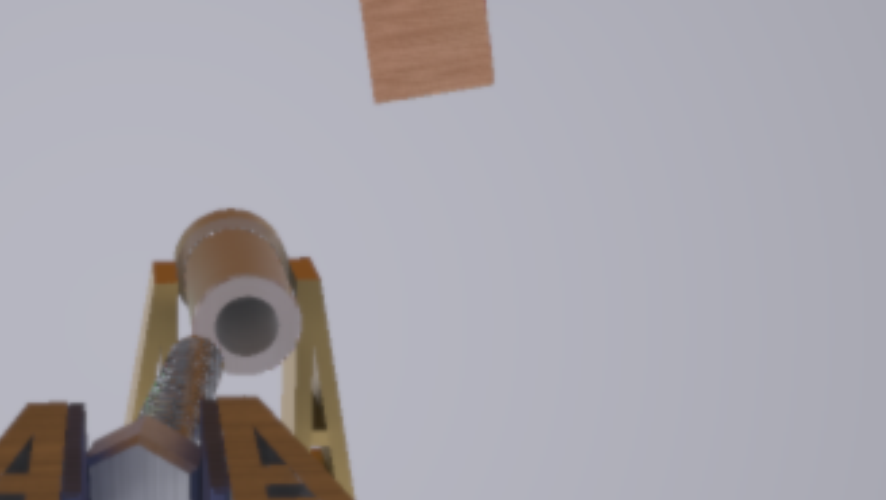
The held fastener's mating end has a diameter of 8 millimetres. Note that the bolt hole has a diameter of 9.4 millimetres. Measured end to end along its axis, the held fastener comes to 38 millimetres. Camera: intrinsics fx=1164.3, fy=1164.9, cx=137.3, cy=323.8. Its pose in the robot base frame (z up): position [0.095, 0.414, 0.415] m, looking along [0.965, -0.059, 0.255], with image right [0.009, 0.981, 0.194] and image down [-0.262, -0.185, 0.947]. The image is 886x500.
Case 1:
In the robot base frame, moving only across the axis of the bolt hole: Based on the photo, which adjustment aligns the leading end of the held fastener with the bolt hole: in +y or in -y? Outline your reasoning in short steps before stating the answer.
Move right ≈ 8.0 mm, along [0.00, 1.00, -0.02]
Move away from the camera ≈ 1.4 mm, along [0.10, 0.02, 0.99]
y: 8.0 × 1.0 + 1.4 × 0.02 = 8.0 mm
Answer: +y
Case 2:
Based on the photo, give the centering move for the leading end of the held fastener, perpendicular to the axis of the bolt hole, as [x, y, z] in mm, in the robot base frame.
[0.1, 8.0, 1.2]
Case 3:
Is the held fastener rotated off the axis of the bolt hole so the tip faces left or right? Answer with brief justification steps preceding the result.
Tip at [196, 361]
30 mm back along its center line: [153, 463]
If it were straight, that would be at [212, 463]
The difference has a component of 57.1 px left
At about 8.83 px/mm, that's 57.1 / 8.83 = 6.5 mm
Its rear end leans asin(6.5 / 30) = 13° that way, so its tip points right
Answer: Right
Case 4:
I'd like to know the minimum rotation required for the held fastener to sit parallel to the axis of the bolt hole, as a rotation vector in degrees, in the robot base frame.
[-1, 2, -12]
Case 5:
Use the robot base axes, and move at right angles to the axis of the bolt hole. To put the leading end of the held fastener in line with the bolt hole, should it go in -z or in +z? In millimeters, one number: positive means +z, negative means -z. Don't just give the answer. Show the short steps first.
Move right ≈ 8.0 mm, along [0.00, 1.00, -0.02]
Move away from the camera ≈ 1.4 mm, along [0.10, 0.02, 0.99]
z: 8.0 × -0.02 + 1.4 × 0.99 = 1.2 mm
Answer: 1.2
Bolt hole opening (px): [246, 326]
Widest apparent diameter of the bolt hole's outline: 64 px
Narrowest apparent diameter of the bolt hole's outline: 59 px
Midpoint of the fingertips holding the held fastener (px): [144, 461]
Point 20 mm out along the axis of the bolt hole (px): [261, 381]
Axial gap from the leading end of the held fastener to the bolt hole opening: 12.0 mm
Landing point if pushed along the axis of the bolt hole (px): [191, 329]
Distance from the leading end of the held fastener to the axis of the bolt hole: 8.1 mm
